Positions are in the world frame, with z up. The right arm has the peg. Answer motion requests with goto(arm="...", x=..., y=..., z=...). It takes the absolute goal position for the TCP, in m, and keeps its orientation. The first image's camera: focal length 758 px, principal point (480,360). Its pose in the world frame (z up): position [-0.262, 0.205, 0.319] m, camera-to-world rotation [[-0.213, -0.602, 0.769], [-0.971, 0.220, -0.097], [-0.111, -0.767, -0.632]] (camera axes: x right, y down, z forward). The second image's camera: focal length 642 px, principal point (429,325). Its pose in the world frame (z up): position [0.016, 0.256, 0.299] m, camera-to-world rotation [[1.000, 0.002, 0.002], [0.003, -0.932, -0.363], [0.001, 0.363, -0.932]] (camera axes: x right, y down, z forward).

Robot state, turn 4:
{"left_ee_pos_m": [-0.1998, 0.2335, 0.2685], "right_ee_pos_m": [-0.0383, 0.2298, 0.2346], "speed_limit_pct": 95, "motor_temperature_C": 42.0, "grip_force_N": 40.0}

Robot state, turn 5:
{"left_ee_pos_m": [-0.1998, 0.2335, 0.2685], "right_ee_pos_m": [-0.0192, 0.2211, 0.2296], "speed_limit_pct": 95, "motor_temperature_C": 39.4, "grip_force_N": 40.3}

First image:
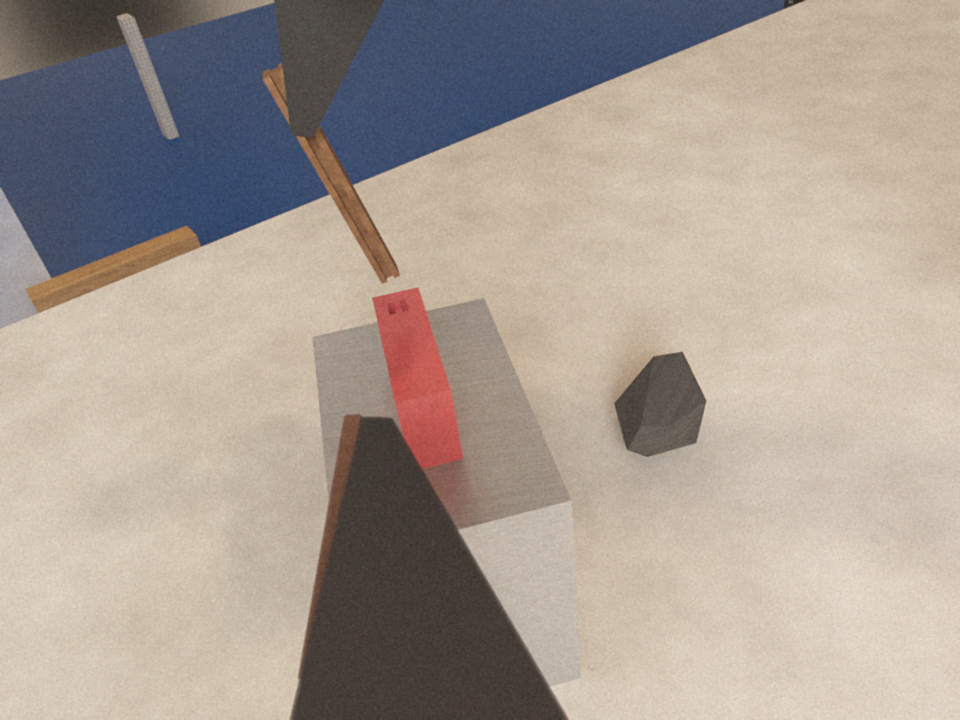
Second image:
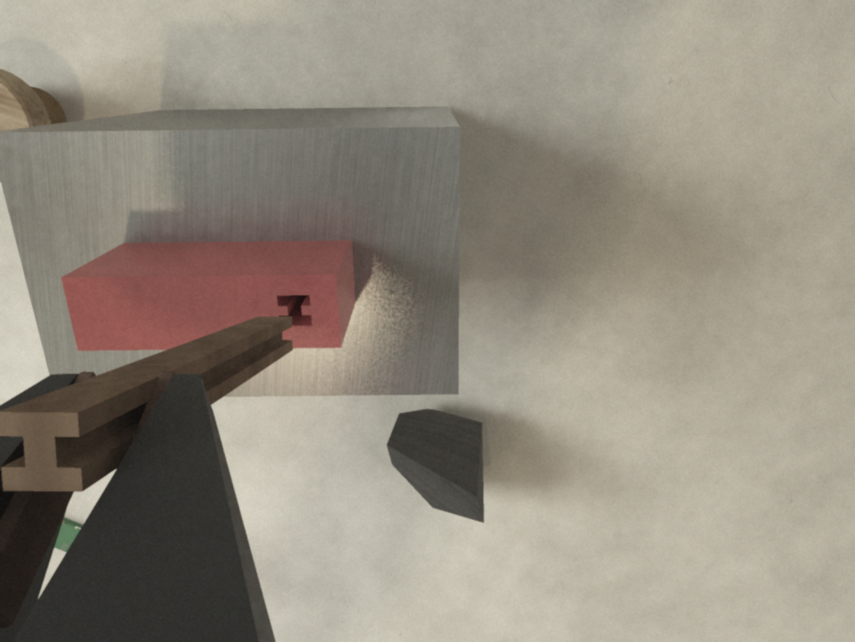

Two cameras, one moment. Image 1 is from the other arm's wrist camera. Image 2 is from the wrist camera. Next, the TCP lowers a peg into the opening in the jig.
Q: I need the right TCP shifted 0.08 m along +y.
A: goto(arm="right", x=-0.0192, y=0.3011, z=0.2296)
